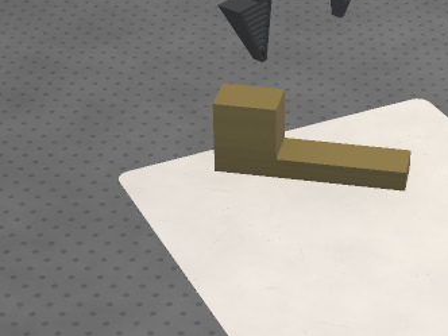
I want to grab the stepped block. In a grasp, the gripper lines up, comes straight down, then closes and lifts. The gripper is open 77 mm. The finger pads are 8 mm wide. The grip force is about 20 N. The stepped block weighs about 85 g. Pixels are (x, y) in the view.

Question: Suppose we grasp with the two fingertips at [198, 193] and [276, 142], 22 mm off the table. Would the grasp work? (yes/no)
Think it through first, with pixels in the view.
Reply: Way in: a finger hits the stepped block at [278, 105].
Answer: no
